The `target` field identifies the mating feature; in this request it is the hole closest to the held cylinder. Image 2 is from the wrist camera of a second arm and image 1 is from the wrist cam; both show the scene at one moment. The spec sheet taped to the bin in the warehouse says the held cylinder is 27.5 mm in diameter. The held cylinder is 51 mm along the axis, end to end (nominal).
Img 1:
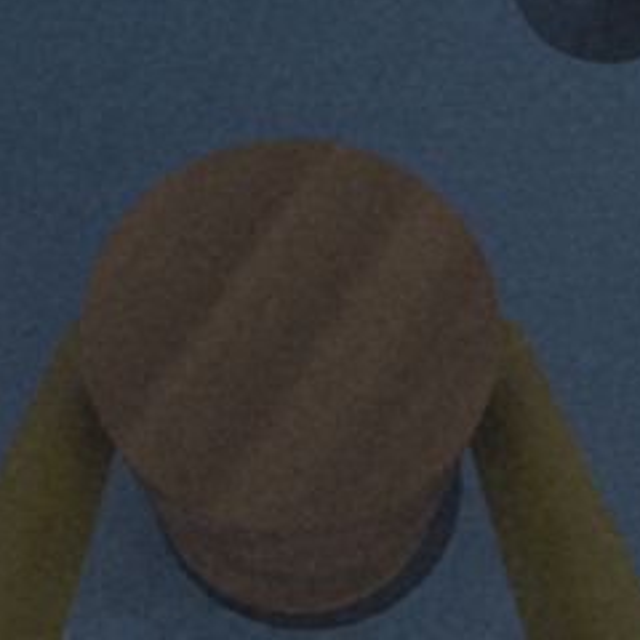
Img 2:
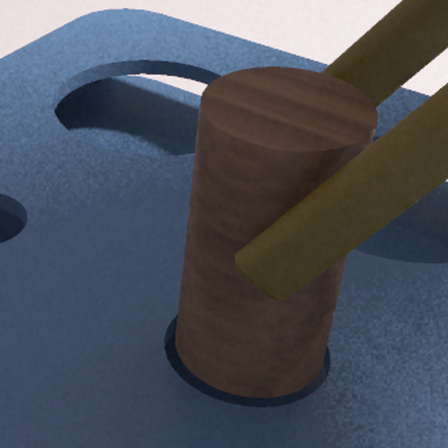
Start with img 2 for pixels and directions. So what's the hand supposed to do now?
It's lined up and straight, so guide it straight in.
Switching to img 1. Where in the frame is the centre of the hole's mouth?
(307, 480)
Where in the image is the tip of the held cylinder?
(297, 479)
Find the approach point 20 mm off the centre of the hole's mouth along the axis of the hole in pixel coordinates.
(308, 436)
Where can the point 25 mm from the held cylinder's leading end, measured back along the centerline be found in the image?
(294, 421)
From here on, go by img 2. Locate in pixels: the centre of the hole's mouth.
(246, 348)
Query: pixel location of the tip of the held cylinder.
(248, 345)
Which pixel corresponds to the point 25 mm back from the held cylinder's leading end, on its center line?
(266, 239)
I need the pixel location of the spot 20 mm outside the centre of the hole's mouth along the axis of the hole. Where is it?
(259, 265)
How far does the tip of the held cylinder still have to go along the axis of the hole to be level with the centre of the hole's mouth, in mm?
1.6 mm
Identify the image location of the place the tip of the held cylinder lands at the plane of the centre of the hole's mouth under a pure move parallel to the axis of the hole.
(247, 351)
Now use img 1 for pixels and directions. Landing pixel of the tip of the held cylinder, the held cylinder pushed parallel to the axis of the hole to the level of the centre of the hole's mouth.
(297, 482)
